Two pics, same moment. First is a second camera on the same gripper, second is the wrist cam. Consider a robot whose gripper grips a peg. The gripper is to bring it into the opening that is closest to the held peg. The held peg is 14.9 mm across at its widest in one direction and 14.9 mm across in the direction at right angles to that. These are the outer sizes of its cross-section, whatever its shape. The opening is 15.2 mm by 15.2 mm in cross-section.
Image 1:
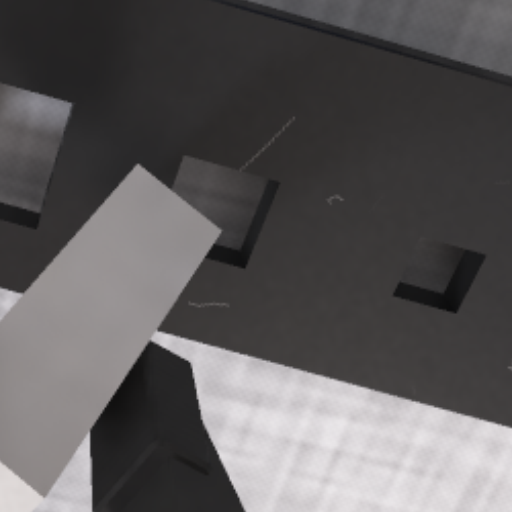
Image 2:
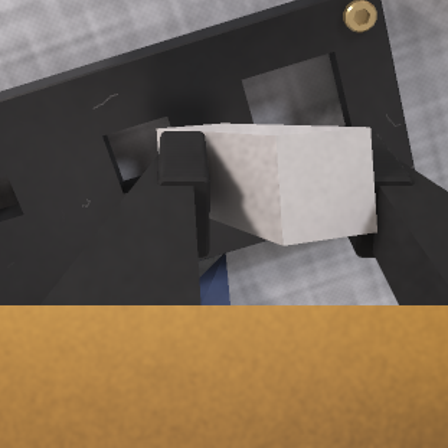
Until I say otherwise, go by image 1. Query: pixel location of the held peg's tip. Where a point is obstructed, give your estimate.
x=152, y=229
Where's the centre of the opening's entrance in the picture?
x=215, y=213
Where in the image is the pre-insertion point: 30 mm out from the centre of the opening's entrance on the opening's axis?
x=238, y=303
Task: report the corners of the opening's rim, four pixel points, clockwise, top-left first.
x=184, y=155, x=280, y=182, x=245, y=269, x=152, y=243
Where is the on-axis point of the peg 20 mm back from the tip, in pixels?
x=94, y=304
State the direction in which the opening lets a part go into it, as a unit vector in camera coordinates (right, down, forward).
[0.08, -0.41, 0.91]
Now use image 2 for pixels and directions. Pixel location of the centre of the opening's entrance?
x=145, y=155
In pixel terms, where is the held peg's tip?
x=192, y=161
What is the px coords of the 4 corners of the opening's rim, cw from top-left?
x=102, y=136, x=167, y=116, x=186, y=174, x=123, y=193
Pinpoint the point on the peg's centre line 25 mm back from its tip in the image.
x=241, y=169
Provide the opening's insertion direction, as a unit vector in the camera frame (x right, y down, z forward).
[-0.07, -0.34, 0.94]
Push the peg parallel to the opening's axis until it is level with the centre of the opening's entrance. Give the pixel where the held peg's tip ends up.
x=187, y=139
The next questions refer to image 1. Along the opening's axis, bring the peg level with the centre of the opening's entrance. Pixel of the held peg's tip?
x=149, y=199
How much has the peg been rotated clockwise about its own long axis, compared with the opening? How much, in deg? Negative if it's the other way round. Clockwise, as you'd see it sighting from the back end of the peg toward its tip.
16.8
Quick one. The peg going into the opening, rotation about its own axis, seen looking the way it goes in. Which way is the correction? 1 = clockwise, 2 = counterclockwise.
2
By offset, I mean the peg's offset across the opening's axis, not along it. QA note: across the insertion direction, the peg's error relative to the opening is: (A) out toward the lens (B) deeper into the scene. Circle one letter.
A
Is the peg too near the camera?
Yes
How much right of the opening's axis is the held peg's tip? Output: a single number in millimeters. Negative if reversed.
-10
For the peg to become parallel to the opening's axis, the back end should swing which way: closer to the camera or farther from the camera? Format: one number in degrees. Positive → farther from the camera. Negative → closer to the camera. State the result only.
-3.6
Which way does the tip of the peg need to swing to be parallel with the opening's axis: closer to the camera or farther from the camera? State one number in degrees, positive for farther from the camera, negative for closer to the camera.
3.6
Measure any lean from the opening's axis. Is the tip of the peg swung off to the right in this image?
Yes.
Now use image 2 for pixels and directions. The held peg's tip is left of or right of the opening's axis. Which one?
Right
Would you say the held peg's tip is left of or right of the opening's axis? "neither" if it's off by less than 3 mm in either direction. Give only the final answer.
Right
